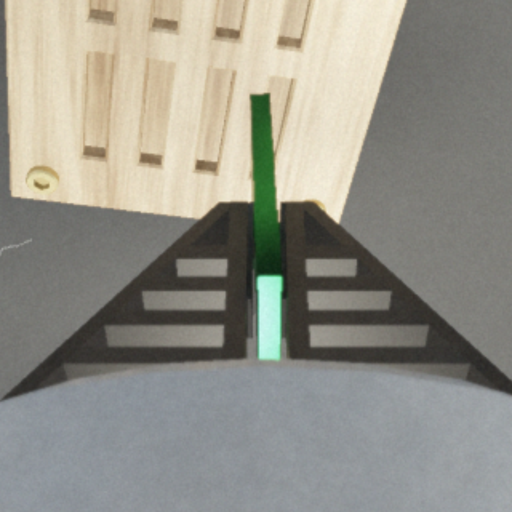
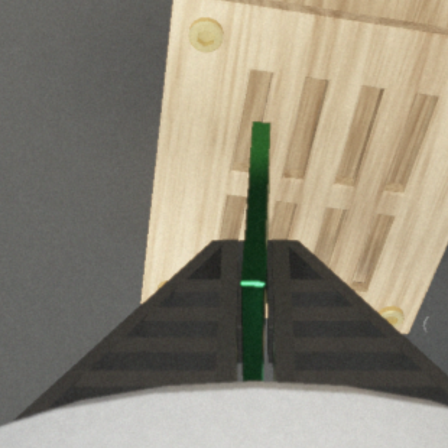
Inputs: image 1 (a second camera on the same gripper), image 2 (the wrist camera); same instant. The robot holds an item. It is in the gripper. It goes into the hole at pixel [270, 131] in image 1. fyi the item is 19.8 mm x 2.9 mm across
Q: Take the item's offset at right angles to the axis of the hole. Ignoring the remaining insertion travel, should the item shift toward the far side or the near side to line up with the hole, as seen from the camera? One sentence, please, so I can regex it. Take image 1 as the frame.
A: It should shift toward the far side.
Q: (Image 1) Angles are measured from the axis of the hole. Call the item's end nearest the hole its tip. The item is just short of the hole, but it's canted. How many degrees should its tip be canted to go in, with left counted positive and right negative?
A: -2°
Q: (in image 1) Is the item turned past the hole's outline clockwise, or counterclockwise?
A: counterclockwise
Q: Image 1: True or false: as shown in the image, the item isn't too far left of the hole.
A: False
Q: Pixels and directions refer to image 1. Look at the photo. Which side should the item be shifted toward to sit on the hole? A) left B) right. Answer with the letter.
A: B
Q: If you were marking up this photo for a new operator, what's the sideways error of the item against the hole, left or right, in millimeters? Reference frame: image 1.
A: Left, 2 mm
